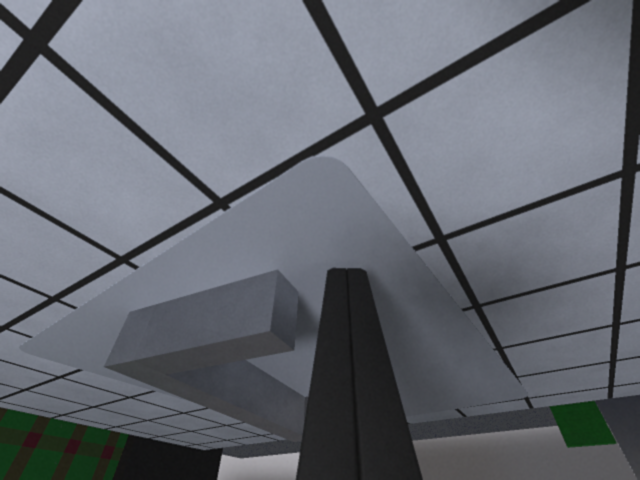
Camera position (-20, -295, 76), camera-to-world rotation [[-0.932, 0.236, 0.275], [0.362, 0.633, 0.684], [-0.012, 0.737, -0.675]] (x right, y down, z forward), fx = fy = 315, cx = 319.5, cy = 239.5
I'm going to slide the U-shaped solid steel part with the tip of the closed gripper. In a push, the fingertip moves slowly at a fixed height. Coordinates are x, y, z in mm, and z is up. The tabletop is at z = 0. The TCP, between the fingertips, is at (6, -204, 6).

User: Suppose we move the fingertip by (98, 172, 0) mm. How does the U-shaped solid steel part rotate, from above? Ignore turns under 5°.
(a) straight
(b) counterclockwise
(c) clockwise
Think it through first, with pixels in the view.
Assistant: The push goes from (346, 272) to (296, 413).
In the view, it goes mostly down.
The center of mass is at (267, 386). Projected to the push's height, it's at (268, 374).
The push's line passes right of the center of mass.
Pushing down, right of the center of mass, turns it clockwise.
Answer: c

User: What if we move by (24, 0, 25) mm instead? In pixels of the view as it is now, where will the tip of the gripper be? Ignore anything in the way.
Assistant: (281, 347)
